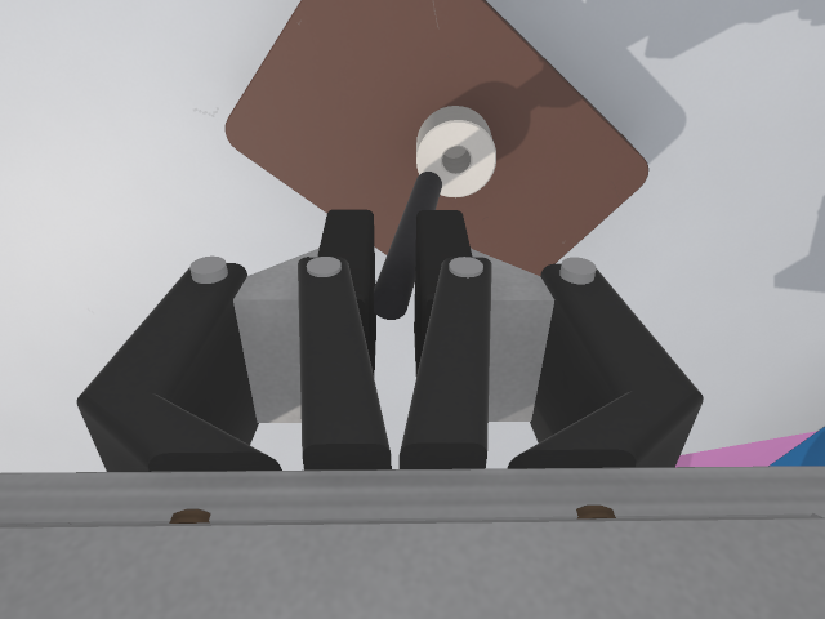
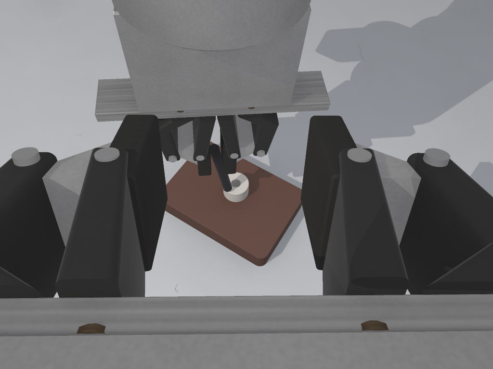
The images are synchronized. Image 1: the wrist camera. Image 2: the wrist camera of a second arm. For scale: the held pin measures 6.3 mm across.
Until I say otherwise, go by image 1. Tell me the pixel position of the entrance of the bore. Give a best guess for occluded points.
[456, 160]
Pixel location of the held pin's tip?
[428, 184]
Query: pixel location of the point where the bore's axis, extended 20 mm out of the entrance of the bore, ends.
[461, 196]
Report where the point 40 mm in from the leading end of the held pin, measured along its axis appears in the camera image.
[399, 273]
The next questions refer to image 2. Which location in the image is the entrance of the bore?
[235, 182]
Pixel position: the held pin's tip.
[227, 187]
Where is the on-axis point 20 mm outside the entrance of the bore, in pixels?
[235, 167]
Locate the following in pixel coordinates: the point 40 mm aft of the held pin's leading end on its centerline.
[217, 157]
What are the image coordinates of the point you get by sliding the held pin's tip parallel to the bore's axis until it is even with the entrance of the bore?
[227, 189]
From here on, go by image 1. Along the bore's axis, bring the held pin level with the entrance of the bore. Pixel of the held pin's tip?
[428, 180]
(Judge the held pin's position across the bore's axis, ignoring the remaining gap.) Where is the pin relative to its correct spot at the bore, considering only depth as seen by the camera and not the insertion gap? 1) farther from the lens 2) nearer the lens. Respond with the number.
1
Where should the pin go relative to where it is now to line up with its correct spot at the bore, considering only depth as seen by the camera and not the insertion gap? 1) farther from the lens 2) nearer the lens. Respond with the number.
2
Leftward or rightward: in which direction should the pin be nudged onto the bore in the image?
Rightward
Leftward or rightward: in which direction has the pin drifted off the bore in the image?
Leftward
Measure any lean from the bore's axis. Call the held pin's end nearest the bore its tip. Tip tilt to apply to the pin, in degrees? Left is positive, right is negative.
+8.4°
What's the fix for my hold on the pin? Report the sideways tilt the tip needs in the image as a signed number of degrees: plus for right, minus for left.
-8.4°
